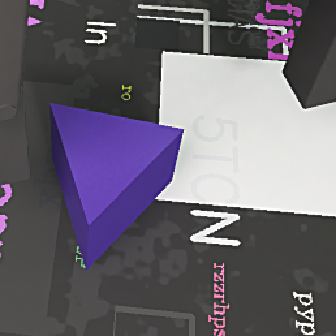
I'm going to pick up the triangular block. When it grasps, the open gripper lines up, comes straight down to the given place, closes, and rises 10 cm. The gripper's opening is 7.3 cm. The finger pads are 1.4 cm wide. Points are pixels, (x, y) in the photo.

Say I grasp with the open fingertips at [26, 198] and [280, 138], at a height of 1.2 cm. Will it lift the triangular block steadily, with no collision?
Yes
